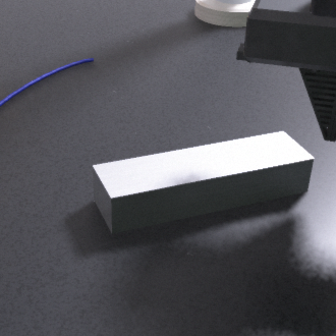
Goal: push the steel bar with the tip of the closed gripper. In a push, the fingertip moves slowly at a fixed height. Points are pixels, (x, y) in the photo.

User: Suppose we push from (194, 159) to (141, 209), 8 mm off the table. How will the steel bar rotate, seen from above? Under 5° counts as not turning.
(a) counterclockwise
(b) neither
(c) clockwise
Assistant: a
